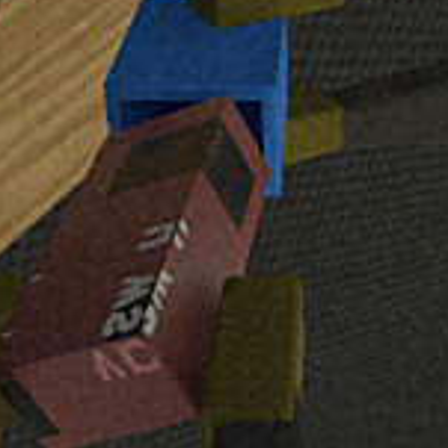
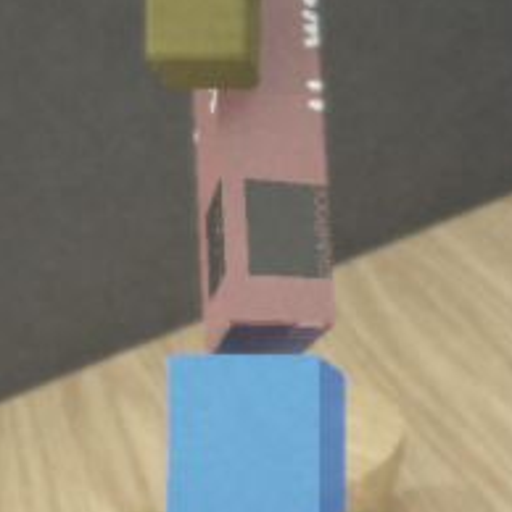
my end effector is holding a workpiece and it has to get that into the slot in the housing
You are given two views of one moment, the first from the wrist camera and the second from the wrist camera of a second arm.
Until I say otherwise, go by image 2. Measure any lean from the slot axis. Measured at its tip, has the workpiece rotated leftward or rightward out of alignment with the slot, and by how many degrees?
Rightward, 3.2°
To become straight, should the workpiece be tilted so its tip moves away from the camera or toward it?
It should be tilted so its tip moves away from the camera.
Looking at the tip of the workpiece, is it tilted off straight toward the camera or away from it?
Toward
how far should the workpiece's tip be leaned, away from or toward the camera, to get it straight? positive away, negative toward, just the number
+7.0°
